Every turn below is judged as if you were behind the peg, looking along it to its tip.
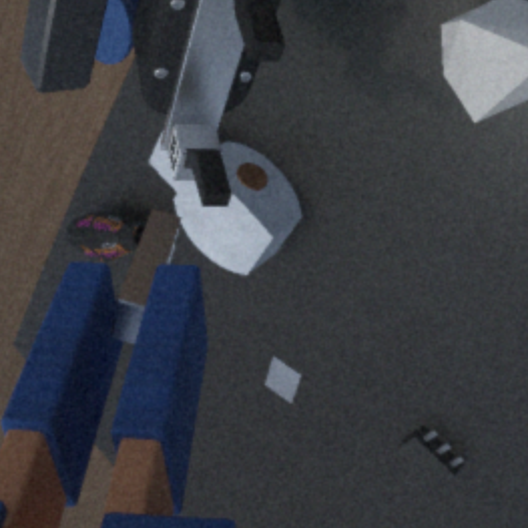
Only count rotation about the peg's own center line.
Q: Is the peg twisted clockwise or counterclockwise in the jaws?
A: Clockwise
